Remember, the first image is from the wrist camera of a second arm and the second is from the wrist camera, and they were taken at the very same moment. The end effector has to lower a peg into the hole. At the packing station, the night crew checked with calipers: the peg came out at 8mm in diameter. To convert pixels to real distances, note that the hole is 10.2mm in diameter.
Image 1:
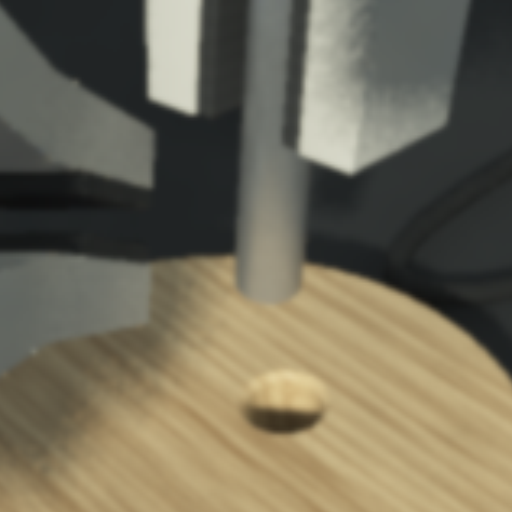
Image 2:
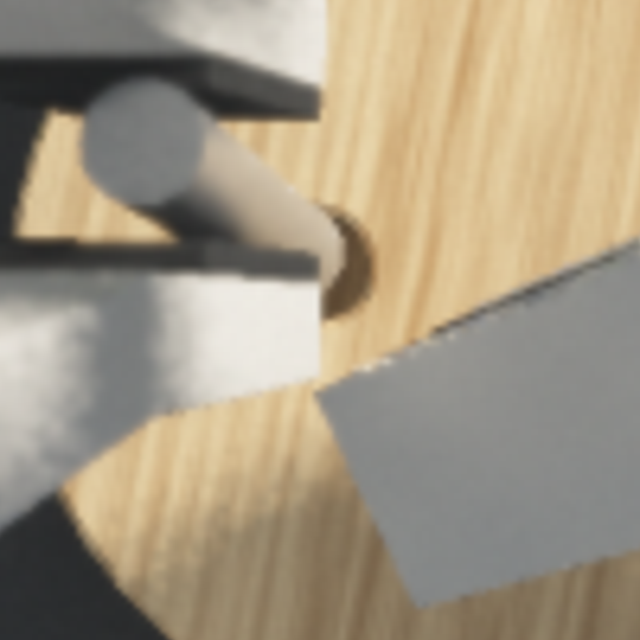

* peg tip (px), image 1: [268, 281]
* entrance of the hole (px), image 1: [284, 402]
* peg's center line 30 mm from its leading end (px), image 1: [283, 65]
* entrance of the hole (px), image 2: [314, 267]
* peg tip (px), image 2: [295, 253]
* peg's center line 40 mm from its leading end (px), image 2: [165, 159]
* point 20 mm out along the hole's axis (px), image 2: [269, 252]
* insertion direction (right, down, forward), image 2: [0.04, 0.04, 1.00]
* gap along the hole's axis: 21.2 mm
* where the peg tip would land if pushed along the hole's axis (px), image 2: [339, 269]
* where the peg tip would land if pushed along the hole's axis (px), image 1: [272, 412]

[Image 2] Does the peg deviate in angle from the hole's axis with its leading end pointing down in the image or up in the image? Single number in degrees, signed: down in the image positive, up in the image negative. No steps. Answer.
4.7

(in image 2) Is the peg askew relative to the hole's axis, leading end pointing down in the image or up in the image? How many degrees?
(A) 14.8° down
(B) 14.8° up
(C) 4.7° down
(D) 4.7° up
C

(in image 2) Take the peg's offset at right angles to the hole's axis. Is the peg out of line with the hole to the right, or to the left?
right

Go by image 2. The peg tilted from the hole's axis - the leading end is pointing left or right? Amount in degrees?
right, 0.9°

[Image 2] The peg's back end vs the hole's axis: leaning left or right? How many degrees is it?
left, 0.9°

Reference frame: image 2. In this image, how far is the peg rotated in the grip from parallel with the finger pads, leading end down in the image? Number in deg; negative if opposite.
6.5

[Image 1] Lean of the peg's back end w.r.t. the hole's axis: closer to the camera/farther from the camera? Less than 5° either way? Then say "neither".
neither
